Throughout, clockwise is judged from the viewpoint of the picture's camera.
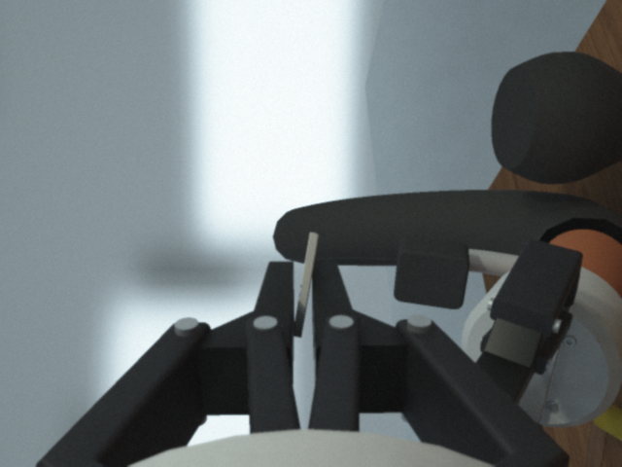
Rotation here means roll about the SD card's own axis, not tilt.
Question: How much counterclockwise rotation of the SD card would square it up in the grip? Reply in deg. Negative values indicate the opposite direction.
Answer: 10
